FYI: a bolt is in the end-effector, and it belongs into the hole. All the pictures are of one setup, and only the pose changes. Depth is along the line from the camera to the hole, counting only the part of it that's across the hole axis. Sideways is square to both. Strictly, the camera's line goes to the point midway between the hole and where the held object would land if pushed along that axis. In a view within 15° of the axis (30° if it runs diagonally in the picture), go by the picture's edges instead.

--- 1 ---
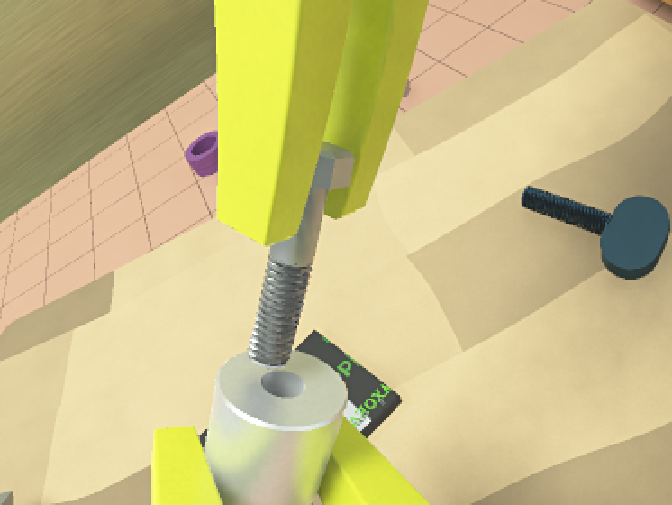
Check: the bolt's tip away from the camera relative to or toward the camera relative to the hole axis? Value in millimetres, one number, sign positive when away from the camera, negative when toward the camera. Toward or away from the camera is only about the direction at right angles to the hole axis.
1.4
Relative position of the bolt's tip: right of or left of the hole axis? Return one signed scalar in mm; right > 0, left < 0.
-2.8
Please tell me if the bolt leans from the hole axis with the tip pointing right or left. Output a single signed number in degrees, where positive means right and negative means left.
-4

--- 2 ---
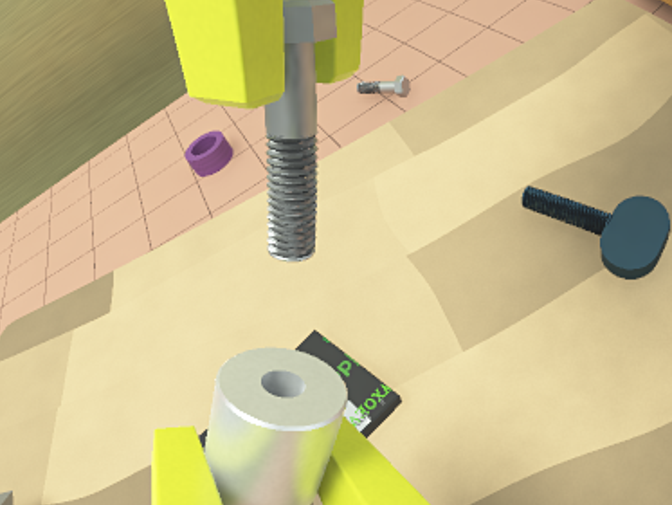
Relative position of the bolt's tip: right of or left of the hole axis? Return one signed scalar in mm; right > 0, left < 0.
-2.0
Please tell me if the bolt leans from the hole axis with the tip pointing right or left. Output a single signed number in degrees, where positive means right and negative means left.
6

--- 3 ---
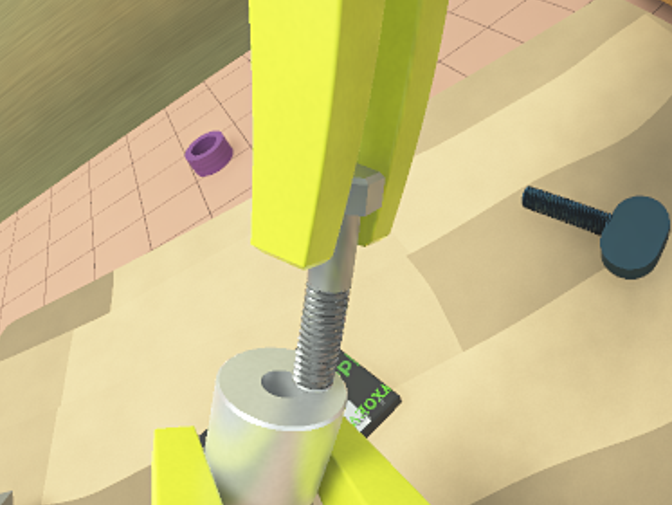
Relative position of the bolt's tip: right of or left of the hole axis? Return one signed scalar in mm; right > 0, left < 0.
3.9
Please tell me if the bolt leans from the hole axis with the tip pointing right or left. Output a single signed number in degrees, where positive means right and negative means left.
2

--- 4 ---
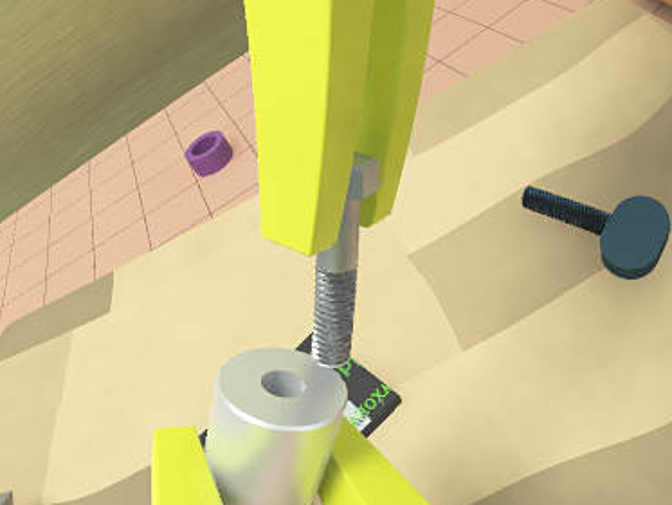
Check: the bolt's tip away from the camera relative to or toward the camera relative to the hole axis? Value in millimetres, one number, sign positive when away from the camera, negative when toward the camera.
7.9
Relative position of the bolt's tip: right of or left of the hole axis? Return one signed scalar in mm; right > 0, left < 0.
5.8
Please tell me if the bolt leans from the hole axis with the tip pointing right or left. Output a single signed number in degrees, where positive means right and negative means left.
7

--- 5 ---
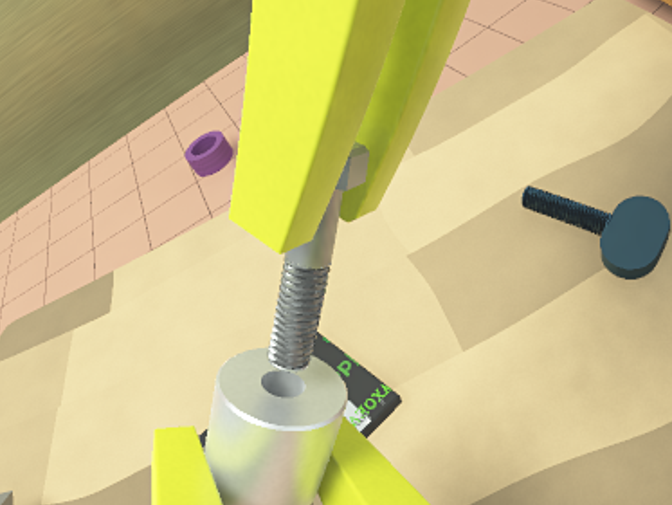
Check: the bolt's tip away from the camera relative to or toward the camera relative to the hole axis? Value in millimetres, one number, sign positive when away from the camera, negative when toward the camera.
0.0
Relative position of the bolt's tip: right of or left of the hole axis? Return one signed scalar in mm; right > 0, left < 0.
0.0
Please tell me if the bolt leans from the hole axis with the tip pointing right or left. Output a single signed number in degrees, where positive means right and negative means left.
-1

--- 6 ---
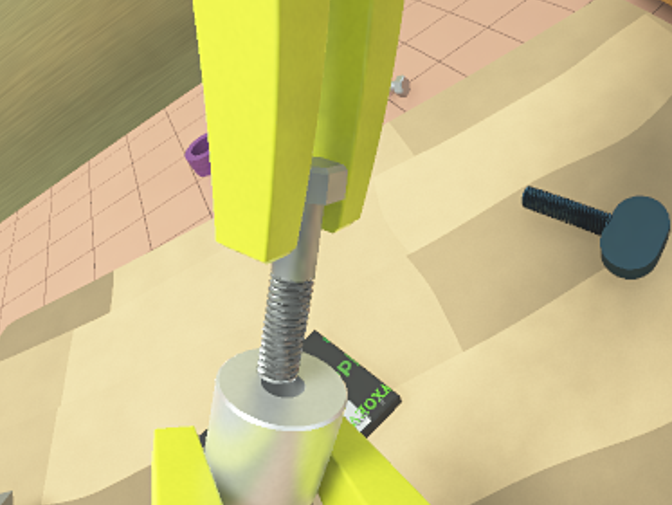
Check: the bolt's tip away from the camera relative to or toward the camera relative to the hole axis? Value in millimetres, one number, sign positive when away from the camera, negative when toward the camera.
1.4
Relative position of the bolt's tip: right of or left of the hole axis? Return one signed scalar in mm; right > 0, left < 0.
-1.2
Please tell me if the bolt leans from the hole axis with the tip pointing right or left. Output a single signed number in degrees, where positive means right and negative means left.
1

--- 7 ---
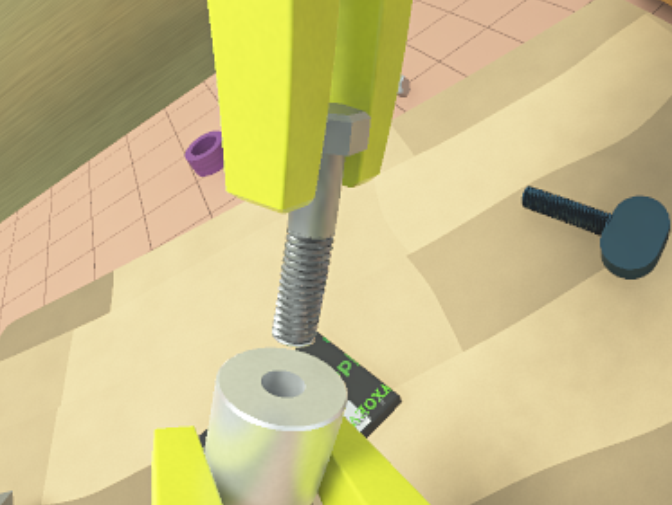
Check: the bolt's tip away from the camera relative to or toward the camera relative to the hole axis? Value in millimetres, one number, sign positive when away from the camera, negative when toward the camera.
0.0
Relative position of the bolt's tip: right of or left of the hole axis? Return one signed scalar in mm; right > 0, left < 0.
0.0
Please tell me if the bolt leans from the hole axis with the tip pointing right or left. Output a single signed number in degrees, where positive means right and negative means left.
0

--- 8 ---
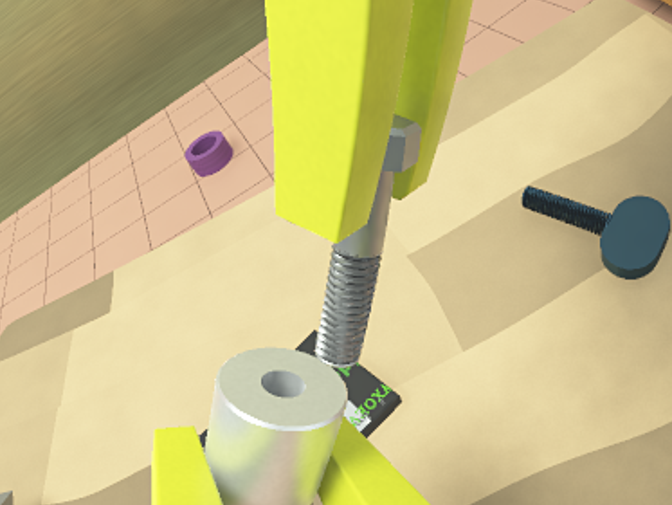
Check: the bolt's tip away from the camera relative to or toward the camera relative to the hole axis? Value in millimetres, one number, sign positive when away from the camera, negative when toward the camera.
-2.5
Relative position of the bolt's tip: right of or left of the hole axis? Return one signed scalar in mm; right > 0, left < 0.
6.0
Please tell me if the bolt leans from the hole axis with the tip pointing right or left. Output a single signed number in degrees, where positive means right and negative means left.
1
